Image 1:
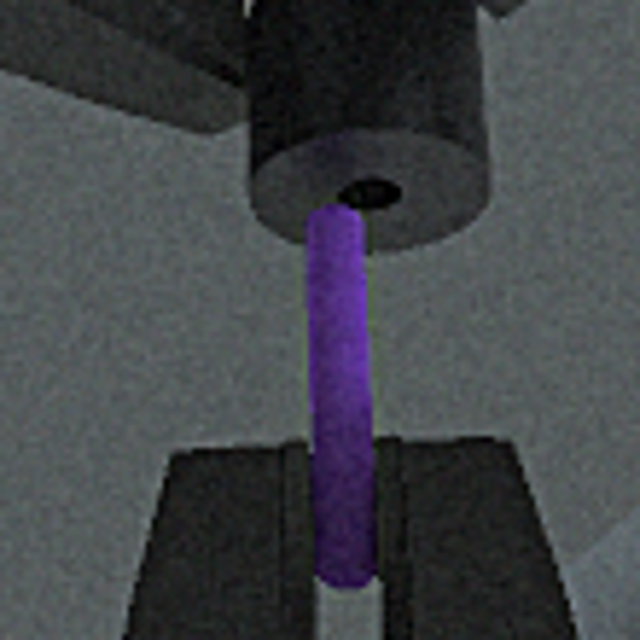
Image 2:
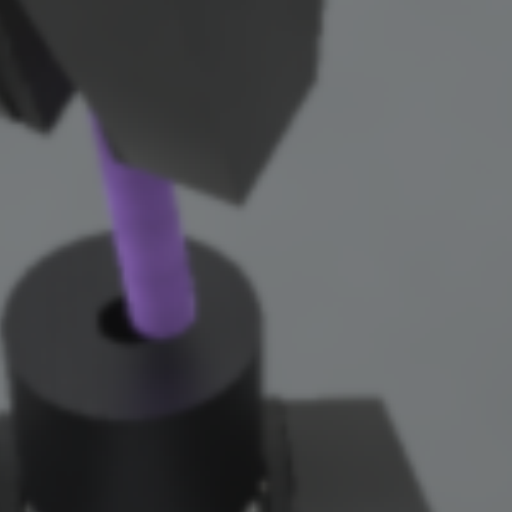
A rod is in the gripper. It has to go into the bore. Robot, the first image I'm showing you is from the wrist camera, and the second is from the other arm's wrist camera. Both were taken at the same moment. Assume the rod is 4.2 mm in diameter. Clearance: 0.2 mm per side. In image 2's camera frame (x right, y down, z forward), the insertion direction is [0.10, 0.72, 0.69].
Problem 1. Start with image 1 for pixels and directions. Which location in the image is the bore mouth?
(370, 194)
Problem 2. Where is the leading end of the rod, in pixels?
(333, 217)
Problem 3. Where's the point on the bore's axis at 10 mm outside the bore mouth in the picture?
(376, 316)
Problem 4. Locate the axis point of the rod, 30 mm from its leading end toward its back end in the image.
(347, 578)
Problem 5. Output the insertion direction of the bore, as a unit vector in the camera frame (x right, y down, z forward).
[-0.01, -0.86, 0.51]
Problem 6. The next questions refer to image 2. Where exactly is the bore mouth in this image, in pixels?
(130, 320)
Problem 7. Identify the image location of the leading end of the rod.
(164, 316)
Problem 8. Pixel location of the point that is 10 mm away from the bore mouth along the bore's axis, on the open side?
(122, 212)
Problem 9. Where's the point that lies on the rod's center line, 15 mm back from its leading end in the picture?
(136, 172)
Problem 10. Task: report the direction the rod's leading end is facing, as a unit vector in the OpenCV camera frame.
[0.18, 0.62, 0.77]
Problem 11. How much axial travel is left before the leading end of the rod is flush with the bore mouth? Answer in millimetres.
2 mm
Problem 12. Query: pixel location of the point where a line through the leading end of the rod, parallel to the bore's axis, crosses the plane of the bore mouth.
(165, 334)
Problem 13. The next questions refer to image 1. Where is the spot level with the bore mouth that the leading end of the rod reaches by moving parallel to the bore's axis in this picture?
(332, 196)
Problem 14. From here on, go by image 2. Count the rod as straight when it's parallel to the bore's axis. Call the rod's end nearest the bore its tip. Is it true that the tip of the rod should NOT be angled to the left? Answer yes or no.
no
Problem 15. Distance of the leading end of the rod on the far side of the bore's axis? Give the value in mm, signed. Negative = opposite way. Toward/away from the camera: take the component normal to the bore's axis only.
-2
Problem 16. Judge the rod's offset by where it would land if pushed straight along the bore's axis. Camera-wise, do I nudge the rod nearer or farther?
farther
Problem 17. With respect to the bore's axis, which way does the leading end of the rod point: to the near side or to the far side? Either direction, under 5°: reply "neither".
far side
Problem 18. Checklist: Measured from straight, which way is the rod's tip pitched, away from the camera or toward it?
The tip is pitched 7° away from the camera.
